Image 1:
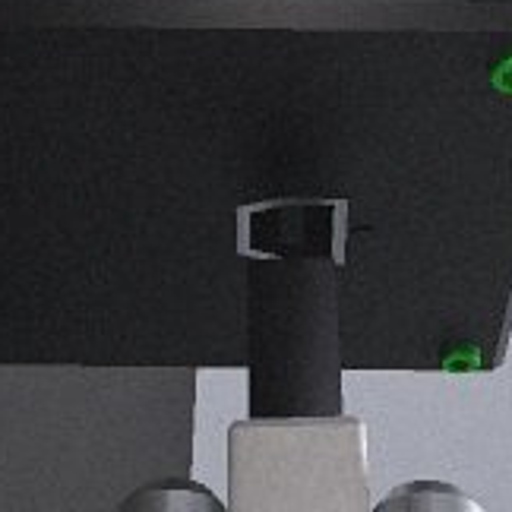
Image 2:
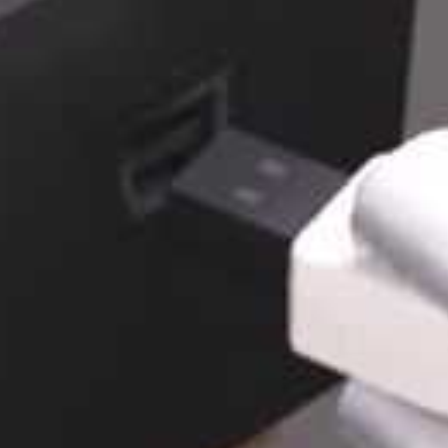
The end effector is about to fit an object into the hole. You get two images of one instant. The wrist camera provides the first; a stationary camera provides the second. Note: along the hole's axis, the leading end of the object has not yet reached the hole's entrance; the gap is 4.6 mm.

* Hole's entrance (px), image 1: (291, 231)
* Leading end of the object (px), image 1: (290, 268)
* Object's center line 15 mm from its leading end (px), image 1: (297, 475)
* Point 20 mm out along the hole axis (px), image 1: (289, 478)
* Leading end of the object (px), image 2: (195, 193)
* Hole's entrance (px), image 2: (173, 150)
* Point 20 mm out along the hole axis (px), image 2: (357, 291)
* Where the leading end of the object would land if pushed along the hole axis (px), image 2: (155, 161)
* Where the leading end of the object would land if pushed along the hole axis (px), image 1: (290, 219)

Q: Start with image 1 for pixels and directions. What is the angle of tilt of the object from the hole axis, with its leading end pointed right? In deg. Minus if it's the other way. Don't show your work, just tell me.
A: -2

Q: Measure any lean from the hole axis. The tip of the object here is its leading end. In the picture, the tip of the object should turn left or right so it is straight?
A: right

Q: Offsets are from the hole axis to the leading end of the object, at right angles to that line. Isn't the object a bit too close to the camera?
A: Yes

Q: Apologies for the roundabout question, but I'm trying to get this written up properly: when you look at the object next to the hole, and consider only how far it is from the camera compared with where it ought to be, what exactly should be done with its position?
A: Move it farther from the camera

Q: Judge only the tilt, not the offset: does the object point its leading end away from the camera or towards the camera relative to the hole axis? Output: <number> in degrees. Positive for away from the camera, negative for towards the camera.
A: -15

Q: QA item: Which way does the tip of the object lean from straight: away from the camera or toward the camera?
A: The tip leans 15° toward the camera.
